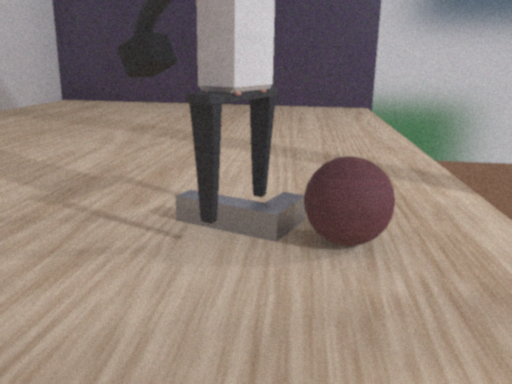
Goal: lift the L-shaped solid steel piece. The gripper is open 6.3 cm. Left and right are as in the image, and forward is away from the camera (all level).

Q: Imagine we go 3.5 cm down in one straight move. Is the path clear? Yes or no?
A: No
